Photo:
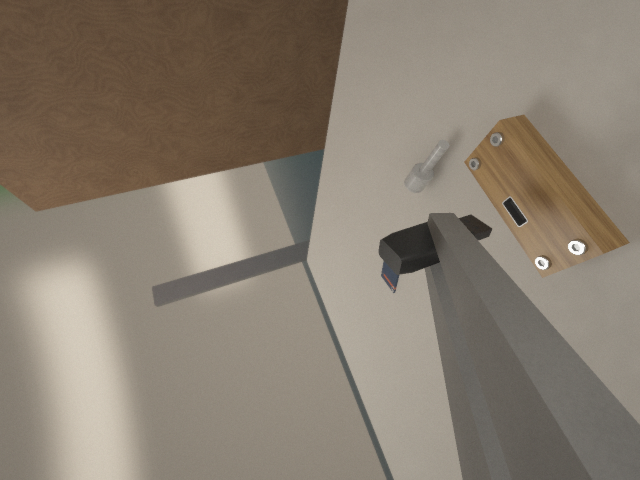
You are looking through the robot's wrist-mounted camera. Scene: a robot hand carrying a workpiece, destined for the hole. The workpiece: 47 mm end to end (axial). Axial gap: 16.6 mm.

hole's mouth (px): x=514, y=211
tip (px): x=480, y=225
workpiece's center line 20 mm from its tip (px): x=444, y=237
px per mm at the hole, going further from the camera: 2.0
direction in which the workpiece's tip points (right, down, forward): [0.91, -0.28, 0.31]
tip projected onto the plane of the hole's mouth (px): x=509, y=215
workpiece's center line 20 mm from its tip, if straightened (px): x=442, y=237
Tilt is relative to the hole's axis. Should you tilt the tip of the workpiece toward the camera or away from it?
toward
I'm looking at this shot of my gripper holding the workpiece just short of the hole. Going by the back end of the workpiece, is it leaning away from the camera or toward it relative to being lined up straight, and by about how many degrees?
Toward the camera, 3°
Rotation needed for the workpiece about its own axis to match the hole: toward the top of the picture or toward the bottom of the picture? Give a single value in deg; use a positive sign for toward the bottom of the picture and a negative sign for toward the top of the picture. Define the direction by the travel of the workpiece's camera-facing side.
27
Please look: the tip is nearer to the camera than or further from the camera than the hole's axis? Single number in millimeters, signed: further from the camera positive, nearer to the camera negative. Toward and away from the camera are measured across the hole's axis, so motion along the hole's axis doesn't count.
3.3
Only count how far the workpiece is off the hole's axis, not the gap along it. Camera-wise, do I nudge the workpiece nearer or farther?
nearer
